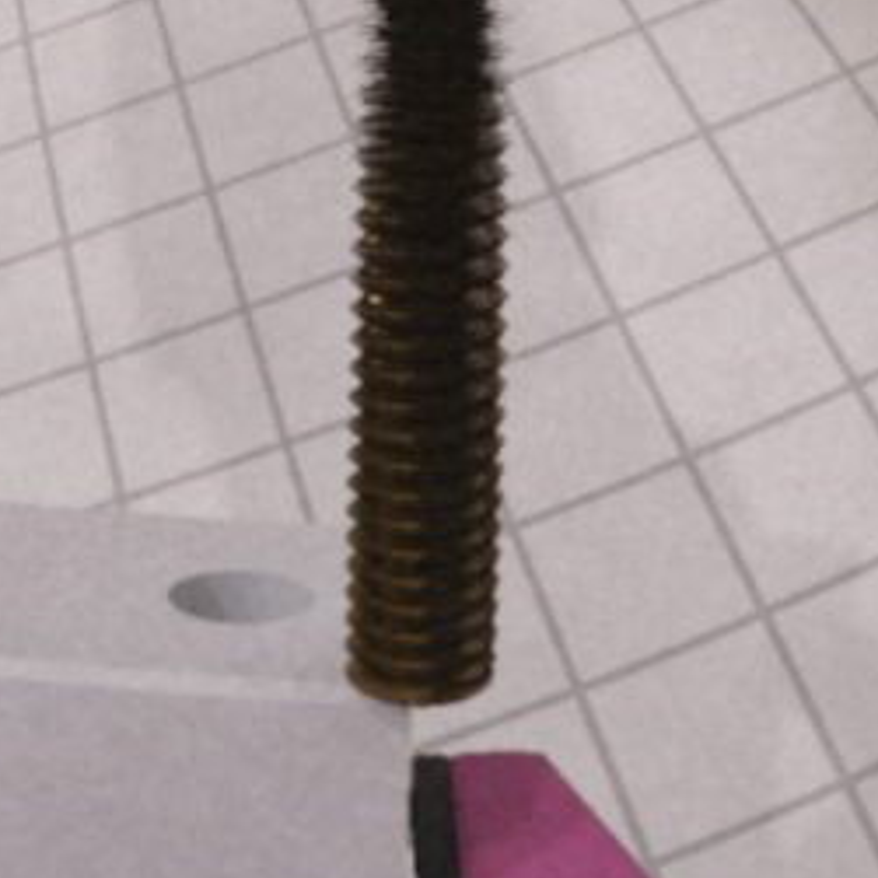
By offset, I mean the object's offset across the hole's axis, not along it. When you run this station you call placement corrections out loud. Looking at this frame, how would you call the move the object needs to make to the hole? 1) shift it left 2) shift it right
1

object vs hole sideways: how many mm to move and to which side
7.4 mm, left

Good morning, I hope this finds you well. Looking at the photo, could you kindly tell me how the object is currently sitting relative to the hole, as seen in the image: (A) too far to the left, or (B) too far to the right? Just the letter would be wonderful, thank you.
B

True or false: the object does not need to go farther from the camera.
False
